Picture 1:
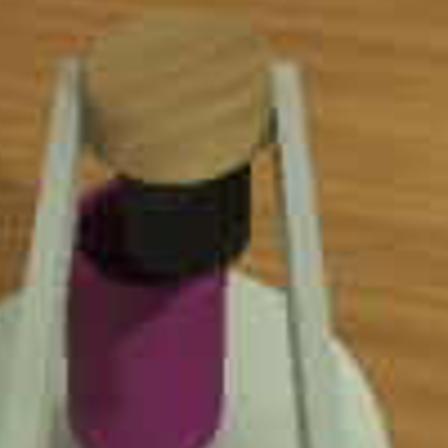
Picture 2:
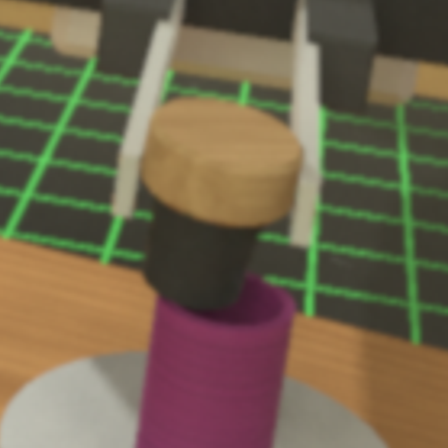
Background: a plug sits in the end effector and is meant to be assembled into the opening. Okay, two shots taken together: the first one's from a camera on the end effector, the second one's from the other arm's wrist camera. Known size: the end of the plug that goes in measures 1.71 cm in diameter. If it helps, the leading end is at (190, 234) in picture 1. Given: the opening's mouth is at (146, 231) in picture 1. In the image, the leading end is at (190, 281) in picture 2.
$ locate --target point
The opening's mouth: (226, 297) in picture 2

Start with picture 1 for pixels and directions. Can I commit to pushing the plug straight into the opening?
No. Tilt the plug's top 5 degrees to the right and 4 degrees toward the viewer, pivoting on its leading end. Shift the plug 5.7 mm to the left and 1.5 mm away from the viewer. Then slide it straight in.
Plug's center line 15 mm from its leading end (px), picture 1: (181, 133)
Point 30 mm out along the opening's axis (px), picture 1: (147, 34)
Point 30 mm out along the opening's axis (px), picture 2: (254, 112)
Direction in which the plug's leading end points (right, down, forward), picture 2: [-0.22, 0.94, 0.25]
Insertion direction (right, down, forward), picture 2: [-0.13, 0.97, 0.19]
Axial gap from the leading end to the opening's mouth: 1.0 mm
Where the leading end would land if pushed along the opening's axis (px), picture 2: (189, 287)
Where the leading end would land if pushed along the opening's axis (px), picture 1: (190, 240)
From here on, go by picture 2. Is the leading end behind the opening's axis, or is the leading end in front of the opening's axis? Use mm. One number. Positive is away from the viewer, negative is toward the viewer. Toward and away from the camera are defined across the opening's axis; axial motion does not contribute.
1.3
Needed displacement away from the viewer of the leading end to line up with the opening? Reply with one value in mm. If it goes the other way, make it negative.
-1.3
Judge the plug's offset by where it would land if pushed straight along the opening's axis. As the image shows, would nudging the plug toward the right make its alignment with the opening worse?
No
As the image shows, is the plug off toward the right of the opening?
No
